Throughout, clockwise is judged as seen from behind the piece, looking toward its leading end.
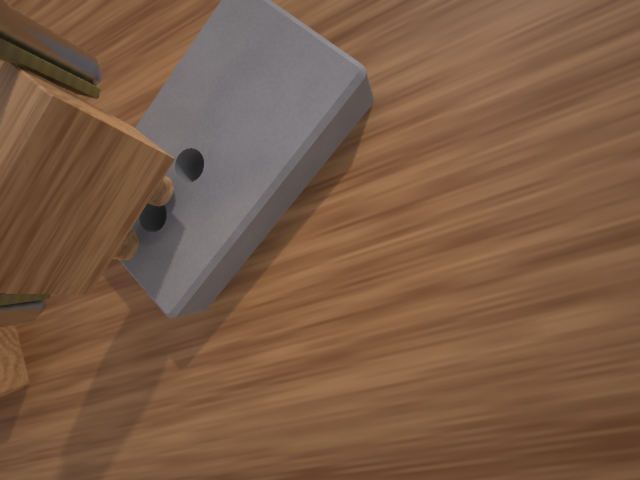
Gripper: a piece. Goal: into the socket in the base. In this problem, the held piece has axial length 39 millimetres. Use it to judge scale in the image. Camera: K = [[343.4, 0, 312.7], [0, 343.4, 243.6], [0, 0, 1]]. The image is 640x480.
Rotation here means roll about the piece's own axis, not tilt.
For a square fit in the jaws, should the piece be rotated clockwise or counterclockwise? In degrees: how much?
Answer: counterclockwise, 16°
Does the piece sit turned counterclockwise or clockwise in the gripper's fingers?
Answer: clockwise
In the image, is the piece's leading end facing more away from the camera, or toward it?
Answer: away
